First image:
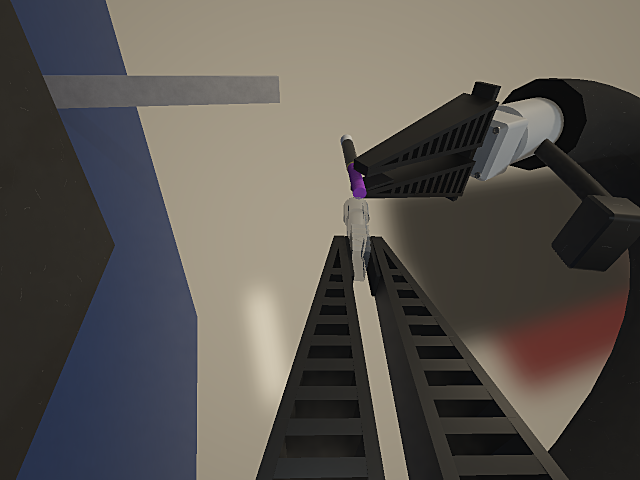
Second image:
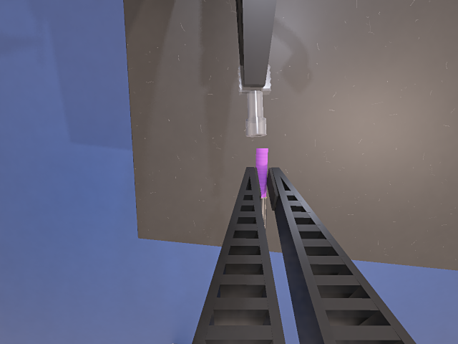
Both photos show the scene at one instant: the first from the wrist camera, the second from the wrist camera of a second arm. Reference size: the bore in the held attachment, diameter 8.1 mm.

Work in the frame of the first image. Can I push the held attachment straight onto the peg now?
No. Tilt the held attachment's back end 5° to the right, pivoting on its leading end. Move the held attachment 3.7 mm to the right and 2.6 mm nearer to the camera. Then slide it straight on.
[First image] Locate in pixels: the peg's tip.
(359, 193)
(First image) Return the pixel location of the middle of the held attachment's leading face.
(355, 206)
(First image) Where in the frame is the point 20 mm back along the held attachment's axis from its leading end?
(356, 231)
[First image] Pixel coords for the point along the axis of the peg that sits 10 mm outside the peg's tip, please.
(362, 203)
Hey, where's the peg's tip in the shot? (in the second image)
(262, 148)
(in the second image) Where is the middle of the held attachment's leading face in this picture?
(256, 135)
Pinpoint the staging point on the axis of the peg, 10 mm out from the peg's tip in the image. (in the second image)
(262, 132)
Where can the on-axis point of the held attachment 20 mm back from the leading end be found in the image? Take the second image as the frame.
(254, 104)
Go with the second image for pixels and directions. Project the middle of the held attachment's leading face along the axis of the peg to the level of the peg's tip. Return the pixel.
(255, 148)
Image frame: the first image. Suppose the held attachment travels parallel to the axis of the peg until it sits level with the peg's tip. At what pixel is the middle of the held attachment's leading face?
(354, 199)
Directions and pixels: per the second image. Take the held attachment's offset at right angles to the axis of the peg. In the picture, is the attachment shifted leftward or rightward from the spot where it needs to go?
It's shifted leftward.
